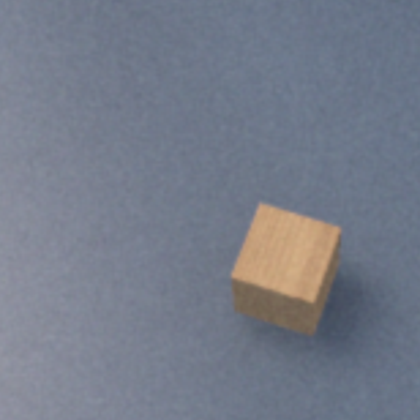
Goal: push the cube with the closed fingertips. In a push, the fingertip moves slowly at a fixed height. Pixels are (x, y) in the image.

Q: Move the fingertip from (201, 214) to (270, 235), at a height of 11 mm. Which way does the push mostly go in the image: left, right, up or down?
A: right

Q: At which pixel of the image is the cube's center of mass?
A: (286, 270)

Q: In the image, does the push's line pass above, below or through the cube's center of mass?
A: Above it

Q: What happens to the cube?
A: It slides, and turns clockwise by about 40° (seen from above).
